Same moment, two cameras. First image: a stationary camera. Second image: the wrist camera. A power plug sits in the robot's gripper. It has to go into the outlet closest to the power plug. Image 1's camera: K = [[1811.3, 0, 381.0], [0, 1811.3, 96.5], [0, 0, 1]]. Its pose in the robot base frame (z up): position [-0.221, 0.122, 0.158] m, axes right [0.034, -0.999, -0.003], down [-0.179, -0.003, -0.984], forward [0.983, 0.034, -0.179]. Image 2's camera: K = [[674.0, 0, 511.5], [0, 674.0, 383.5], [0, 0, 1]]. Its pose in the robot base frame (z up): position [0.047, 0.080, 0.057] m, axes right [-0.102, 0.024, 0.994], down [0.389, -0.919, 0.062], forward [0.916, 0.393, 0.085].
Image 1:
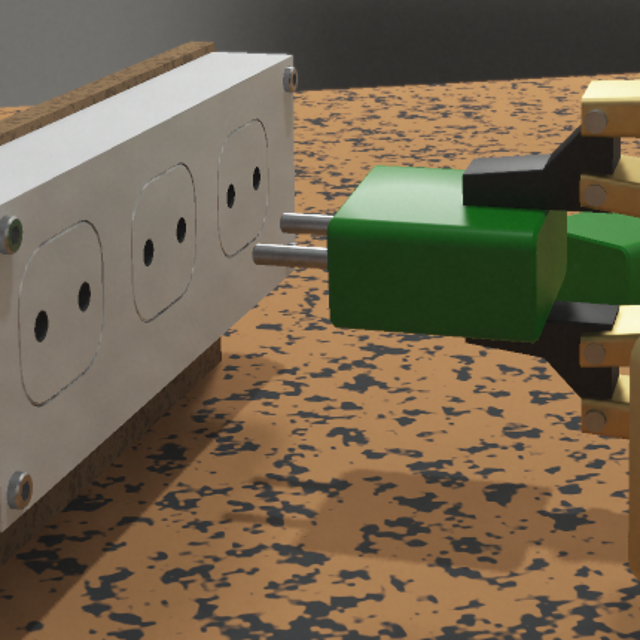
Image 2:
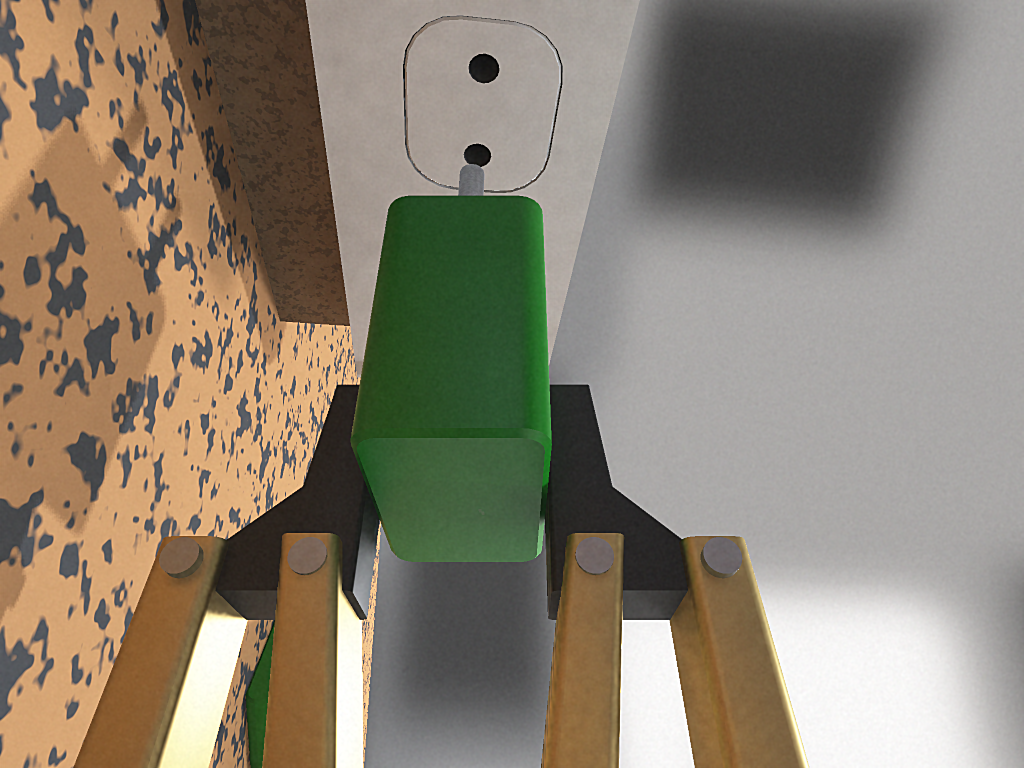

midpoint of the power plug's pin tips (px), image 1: (268, 238)
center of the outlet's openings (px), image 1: (165, 241)
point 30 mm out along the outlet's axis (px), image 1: (300, 250)
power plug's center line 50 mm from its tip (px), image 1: (499, 252)
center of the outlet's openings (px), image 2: (480, 114)
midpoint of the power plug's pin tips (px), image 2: (474, 214)
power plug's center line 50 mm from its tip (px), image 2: (463, 441)
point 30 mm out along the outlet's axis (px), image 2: (475, 215)
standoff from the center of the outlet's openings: 20 mm
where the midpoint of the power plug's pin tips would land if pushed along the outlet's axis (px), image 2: (477, 148)
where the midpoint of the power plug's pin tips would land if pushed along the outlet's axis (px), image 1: (178, 232)
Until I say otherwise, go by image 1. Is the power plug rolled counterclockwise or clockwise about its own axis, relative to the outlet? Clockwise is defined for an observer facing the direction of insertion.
counterclockwise
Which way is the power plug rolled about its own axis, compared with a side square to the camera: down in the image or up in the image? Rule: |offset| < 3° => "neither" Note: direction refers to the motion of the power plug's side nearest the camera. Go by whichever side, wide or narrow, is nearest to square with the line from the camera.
down
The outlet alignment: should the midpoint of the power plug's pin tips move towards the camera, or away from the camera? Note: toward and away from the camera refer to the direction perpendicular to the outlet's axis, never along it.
towards
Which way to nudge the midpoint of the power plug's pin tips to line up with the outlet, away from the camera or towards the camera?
towards
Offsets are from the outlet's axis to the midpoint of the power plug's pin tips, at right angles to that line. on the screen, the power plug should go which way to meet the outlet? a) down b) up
a
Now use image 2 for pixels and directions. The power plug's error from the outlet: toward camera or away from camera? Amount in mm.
Away from camera, 8 mm.
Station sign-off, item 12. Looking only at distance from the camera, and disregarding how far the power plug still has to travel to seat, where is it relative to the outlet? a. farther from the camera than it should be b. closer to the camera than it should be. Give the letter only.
a
